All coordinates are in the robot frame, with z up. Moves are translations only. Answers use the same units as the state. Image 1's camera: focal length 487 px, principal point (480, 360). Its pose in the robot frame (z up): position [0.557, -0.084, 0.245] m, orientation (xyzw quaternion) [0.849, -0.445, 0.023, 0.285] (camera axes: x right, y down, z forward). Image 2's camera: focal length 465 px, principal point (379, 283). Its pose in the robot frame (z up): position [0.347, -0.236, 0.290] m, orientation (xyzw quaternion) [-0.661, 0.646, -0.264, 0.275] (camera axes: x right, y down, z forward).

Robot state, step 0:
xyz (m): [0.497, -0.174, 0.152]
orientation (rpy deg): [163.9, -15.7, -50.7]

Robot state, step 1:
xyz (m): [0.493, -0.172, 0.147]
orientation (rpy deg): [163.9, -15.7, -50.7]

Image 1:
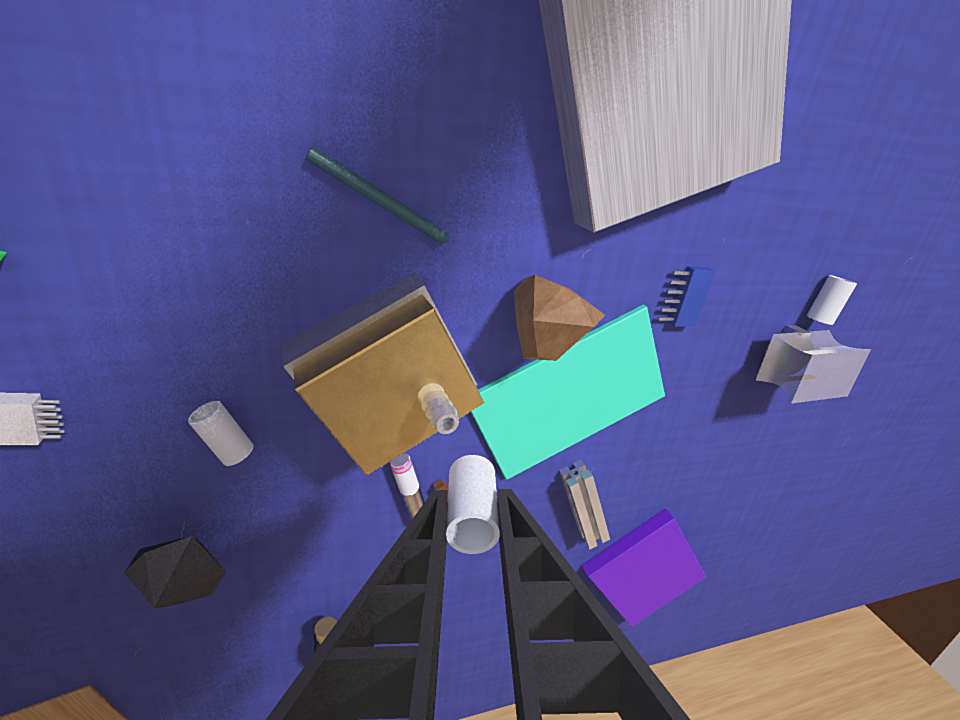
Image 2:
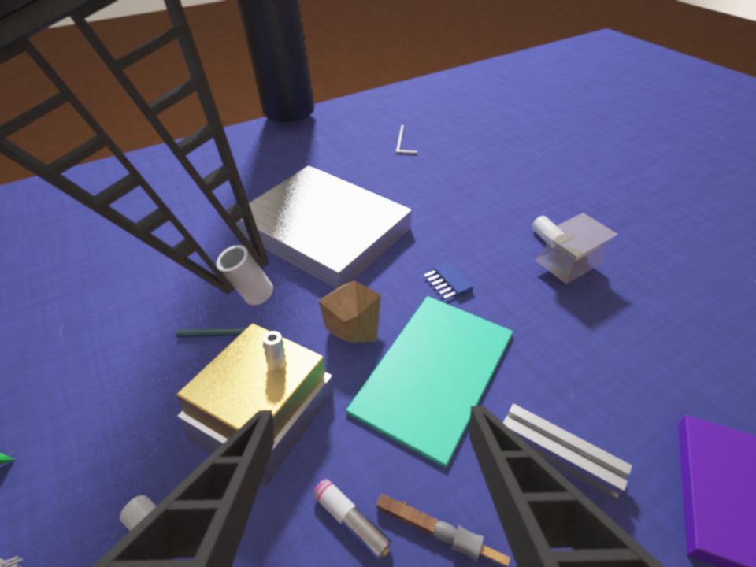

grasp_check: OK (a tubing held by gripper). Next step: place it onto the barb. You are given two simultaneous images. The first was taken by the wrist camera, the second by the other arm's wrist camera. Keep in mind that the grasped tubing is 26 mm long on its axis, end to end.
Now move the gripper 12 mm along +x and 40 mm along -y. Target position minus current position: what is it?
[0.012, -0.040, 0.000]
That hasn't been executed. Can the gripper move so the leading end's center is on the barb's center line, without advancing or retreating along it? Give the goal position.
[0.493, -0.175, 0.147]
